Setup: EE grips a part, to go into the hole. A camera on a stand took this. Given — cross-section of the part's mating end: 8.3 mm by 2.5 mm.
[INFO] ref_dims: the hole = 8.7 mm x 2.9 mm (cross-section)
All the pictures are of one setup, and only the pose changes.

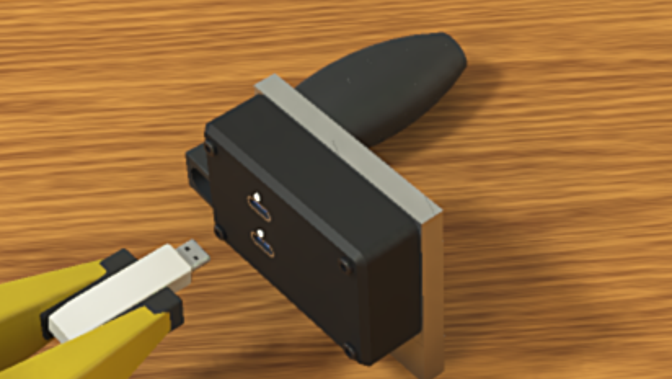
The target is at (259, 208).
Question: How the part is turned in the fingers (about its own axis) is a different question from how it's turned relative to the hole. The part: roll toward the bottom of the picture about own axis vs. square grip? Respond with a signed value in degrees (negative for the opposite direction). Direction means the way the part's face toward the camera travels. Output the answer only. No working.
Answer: 9
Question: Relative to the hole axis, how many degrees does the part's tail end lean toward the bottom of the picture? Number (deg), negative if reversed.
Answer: 0
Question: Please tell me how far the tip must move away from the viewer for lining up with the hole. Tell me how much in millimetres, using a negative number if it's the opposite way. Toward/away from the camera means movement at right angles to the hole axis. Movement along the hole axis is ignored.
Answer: -2
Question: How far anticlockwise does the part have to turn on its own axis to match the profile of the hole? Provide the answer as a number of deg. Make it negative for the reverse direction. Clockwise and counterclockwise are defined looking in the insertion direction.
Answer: 9
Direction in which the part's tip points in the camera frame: [0.73, -0.43, 0.53]

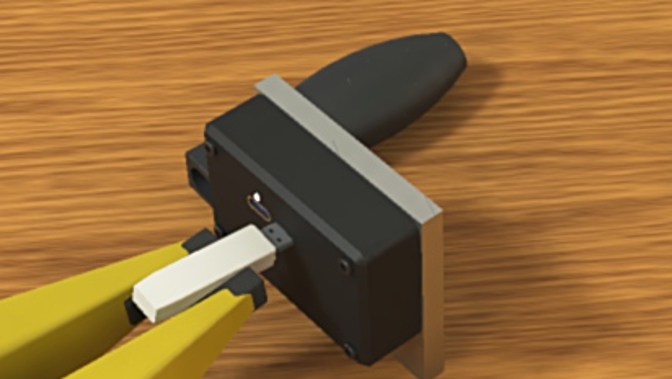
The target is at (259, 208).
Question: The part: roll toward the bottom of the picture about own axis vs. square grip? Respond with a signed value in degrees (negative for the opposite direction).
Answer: 8
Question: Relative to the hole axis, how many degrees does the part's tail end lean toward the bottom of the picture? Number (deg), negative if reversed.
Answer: -4
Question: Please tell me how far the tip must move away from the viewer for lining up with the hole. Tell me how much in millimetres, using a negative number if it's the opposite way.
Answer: 7
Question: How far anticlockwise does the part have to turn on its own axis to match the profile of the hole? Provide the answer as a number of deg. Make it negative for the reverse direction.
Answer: 8
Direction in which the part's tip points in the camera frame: [0.74, -0.35, 0.57]
